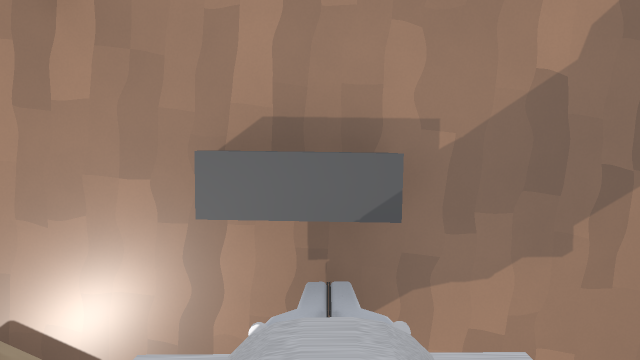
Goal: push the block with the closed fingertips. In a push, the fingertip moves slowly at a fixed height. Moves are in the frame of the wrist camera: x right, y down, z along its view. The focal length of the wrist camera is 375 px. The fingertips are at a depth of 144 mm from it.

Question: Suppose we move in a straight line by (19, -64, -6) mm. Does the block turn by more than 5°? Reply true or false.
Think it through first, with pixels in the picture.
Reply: The push goes from (328, 311) to (382, 141).
In the picture, it goes mostly up.
The center of mass is at (301, 183).
The push's line passes right of the center of mass.
Pushing up, right of the center of mass, turns it counterclockwise.
Answer: true

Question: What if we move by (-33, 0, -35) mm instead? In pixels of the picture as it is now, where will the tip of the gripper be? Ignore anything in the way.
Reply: (217, 354)

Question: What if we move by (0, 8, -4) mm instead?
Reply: (330, 337)
